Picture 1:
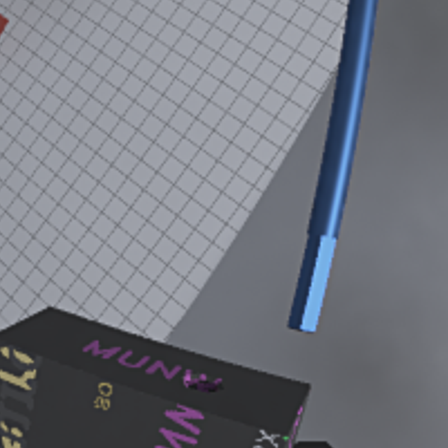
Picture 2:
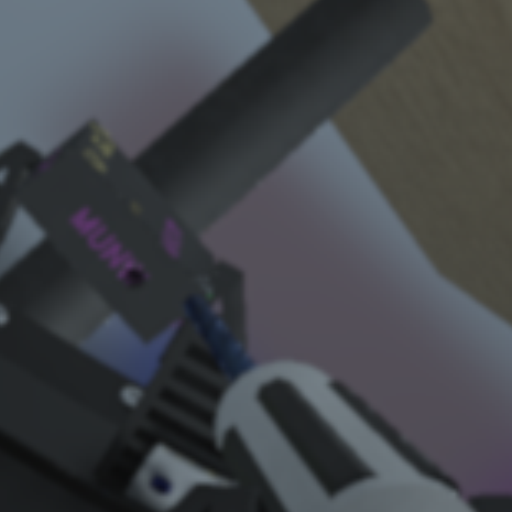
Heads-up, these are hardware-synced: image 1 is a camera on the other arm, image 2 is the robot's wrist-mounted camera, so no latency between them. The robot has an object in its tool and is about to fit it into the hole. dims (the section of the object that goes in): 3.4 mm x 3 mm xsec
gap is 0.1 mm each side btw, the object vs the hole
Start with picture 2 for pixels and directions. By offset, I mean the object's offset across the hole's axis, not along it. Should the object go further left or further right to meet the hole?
left

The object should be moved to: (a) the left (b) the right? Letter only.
a

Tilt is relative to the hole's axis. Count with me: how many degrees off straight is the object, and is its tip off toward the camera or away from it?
13 degrees, away from the camera.

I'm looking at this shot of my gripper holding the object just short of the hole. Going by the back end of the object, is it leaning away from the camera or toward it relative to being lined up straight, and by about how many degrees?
Toward the camera, 13°

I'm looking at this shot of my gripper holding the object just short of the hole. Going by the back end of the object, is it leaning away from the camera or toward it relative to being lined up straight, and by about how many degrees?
Toward the camera, 13°

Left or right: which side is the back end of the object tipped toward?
Right
